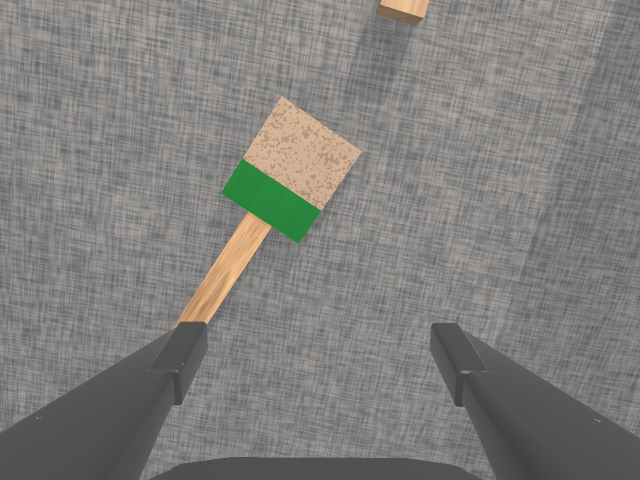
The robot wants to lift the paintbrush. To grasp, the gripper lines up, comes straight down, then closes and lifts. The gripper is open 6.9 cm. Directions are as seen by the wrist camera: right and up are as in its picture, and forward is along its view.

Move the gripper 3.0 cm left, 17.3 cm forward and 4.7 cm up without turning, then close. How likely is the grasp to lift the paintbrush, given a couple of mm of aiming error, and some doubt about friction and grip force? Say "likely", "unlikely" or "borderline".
likely
